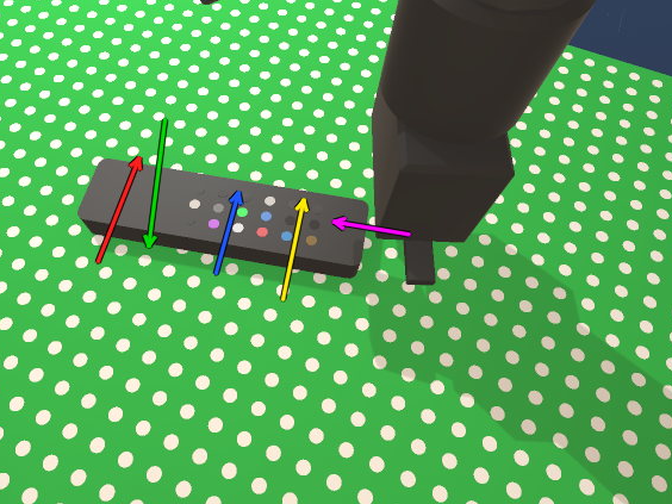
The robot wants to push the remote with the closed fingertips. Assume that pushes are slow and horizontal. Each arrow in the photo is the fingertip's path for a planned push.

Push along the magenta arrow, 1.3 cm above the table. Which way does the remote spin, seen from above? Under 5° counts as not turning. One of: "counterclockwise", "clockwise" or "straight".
straight
